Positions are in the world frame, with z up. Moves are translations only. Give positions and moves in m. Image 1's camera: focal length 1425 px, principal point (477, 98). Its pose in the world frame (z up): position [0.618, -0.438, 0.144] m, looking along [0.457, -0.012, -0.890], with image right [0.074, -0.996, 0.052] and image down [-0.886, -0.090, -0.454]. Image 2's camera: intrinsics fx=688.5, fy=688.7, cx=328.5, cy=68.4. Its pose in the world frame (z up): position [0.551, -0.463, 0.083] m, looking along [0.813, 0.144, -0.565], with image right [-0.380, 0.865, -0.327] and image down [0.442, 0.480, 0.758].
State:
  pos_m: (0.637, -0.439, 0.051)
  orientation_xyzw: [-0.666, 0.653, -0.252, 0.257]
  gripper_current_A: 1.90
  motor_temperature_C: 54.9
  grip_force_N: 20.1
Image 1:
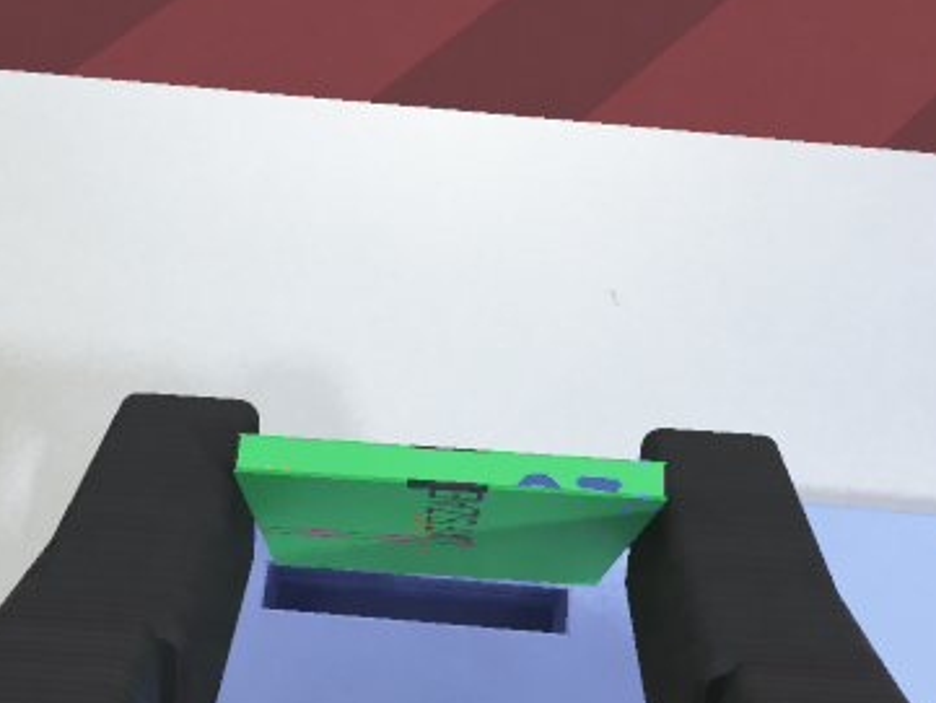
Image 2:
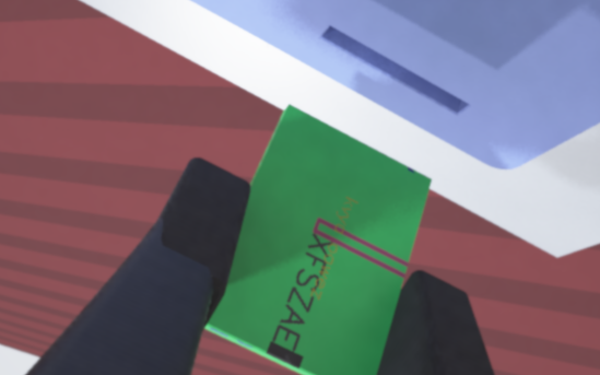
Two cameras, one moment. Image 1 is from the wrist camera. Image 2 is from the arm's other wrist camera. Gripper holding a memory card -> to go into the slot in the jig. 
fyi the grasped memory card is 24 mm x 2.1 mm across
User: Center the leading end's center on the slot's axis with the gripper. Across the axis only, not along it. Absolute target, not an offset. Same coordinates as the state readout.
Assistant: (0.636, -0.438, 0.051)
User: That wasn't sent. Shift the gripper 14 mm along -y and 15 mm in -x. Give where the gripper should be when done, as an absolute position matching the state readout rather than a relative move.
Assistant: (0.622, -0.453, 0.051)
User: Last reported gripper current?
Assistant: 1.90 A
